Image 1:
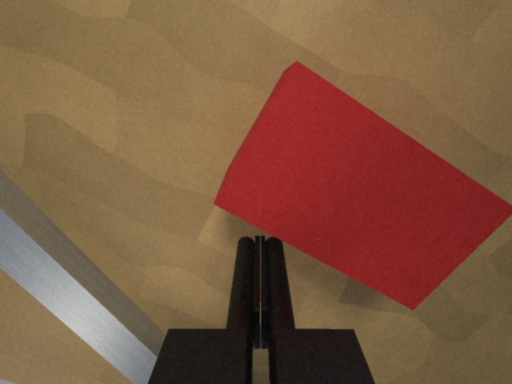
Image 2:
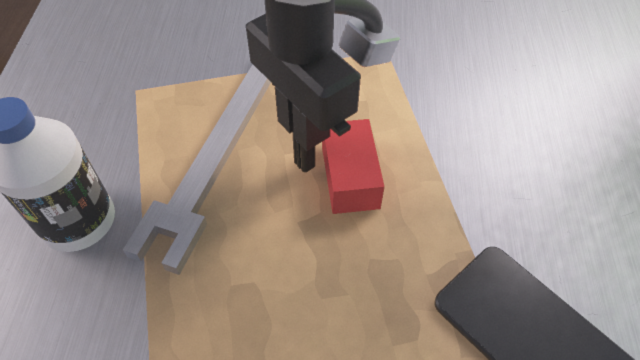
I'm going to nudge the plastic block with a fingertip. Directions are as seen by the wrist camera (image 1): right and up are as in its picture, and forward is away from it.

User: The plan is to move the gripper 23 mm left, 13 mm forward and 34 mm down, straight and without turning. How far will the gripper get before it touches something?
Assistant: All the way

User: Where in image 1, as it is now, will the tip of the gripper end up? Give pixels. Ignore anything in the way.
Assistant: [207, 321]

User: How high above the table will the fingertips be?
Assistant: 13 mm
